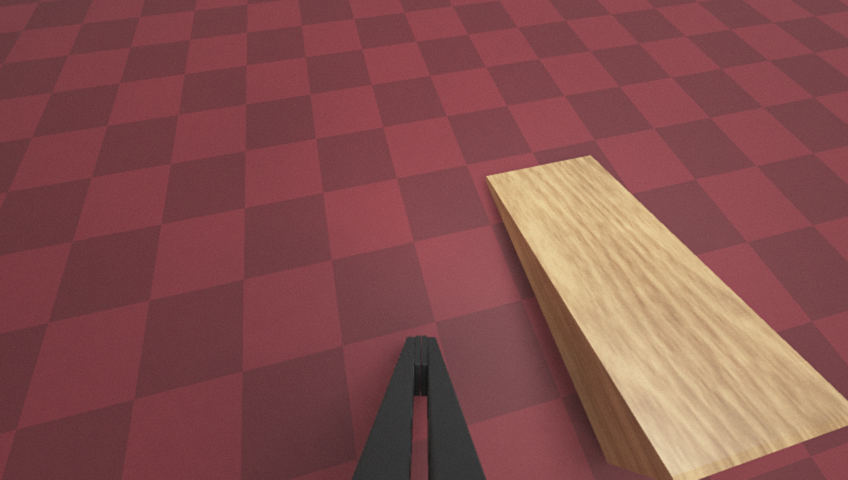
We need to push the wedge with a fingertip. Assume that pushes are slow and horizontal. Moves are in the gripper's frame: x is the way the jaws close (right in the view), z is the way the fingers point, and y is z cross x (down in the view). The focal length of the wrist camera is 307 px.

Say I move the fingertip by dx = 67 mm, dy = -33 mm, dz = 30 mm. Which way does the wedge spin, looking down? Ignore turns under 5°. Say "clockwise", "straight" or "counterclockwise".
clockwise

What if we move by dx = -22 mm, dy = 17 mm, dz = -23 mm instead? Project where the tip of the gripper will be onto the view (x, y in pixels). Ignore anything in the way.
[345, 447]

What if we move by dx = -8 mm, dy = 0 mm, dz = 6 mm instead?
[398, 339]
